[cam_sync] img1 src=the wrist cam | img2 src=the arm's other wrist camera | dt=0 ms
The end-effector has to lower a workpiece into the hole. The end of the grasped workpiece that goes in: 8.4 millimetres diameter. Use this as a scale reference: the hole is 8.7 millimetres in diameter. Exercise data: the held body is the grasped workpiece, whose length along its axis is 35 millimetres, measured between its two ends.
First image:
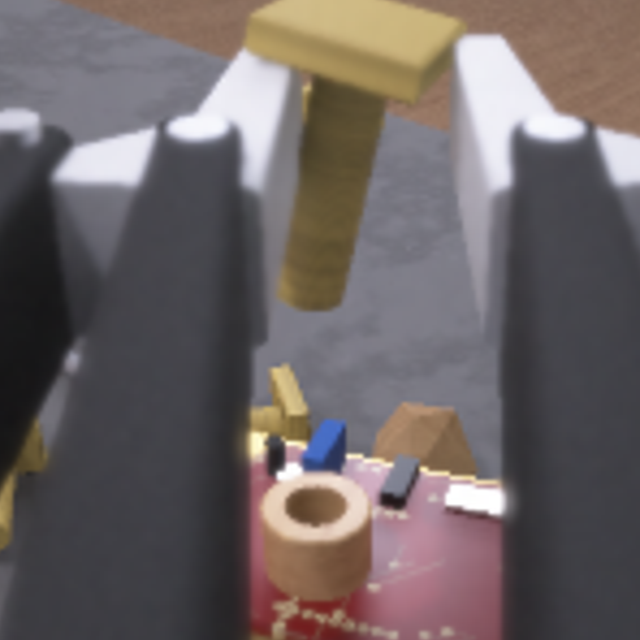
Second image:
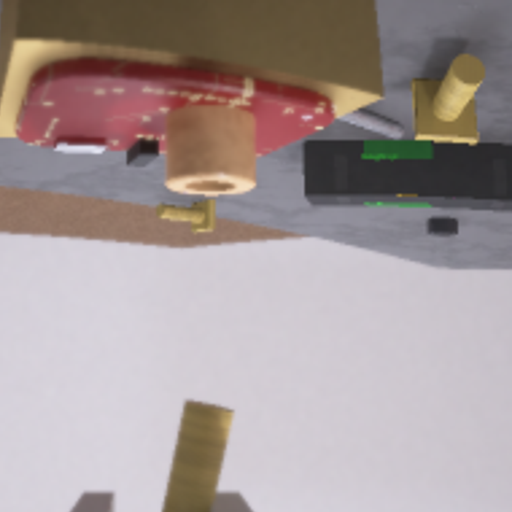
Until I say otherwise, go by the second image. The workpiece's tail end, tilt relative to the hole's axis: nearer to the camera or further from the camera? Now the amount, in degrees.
Nearer, 2°
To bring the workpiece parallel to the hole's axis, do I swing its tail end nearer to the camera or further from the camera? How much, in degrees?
Further, 2°
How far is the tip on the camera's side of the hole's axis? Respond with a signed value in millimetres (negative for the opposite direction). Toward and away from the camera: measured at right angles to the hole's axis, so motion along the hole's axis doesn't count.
2.6
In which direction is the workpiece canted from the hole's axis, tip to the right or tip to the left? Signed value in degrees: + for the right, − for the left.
11
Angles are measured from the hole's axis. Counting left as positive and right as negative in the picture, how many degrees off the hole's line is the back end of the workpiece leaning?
11°
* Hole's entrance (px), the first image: (315, 505)
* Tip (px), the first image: (308, 291)
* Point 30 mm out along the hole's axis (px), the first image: (308, 330)
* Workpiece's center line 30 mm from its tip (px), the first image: (357, 57)
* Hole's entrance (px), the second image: (210, 186)
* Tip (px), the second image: (209, 406)
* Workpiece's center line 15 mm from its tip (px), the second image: (191, 491)
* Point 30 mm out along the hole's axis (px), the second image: (210, 361)
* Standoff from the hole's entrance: 37.3 mm
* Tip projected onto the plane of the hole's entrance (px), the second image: (210, 183)
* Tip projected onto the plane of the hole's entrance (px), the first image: (316, 517)
